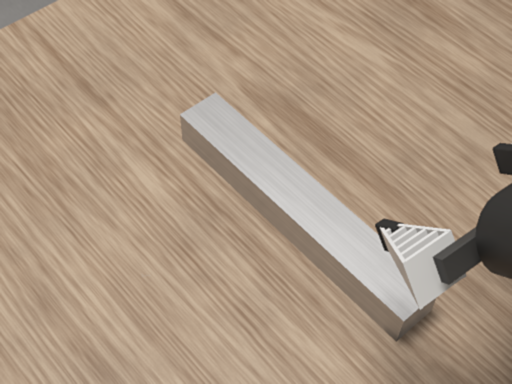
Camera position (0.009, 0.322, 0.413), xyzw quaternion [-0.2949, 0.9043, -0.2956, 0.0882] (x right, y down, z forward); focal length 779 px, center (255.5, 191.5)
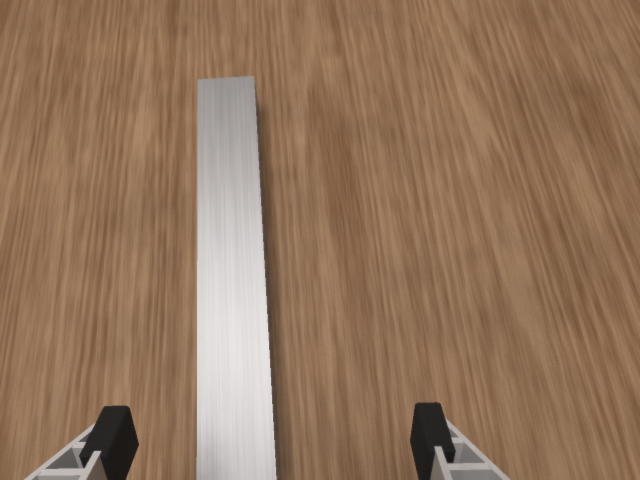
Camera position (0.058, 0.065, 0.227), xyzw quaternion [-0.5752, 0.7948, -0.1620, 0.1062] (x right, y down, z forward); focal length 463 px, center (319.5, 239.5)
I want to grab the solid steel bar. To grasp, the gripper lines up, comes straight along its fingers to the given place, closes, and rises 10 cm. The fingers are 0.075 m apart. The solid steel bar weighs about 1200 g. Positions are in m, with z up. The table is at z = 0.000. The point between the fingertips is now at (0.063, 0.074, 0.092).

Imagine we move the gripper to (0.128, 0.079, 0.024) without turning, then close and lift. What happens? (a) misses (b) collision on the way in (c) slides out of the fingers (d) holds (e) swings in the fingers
e
